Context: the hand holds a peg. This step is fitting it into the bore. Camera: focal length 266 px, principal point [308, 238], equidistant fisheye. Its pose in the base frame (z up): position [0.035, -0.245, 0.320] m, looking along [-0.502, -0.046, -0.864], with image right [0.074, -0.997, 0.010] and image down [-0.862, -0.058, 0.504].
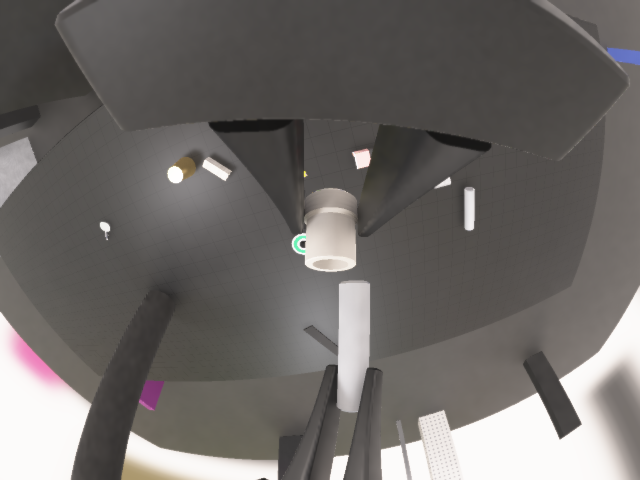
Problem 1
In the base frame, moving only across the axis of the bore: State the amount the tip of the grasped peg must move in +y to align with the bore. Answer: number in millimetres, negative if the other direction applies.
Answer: 14.5
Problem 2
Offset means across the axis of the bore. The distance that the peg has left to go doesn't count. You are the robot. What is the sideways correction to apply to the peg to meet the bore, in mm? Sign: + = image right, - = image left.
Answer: -11.3 mm
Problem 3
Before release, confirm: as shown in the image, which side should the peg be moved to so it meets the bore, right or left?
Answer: Left
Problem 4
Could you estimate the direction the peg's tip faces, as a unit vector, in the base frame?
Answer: [0.71, 0.03, -0.70]
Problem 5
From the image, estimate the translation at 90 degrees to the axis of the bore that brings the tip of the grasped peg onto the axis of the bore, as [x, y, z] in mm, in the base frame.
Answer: [12.4, 14.5, 9.4]
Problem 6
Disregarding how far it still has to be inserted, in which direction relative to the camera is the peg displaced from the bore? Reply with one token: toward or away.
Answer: away
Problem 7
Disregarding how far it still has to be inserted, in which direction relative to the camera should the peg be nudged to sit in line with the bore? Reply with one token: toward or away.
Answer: toward
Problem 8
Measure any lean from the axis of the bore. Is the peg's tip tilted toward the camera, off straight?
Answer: Yes.
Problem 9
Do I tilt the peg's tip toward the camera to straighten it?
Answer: No.
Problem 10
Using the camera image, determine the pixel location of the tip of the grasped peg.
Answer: [354, 281]
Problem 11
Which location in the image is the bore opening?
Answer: [330, 264]
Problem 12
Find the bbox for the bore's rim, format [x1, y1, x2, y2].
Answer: [312, 259, 348, 269]
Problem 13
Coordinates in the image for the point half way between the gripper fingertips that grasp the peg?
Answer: [355, 367]
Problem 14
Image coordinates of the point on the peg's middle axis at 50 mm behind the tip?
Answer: [352, 379]
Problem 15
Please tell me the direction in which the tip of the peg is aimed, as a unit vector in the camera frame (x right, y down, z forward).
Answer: [0.02, -0.97, 0.24]
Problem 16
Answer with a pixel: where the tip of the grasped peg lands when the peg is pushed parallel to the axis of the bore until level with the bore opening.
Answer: [354, 274]
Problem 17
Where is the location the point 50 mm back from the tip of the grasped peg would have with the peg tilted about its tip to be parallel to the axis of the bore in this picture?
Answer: [353, 382]
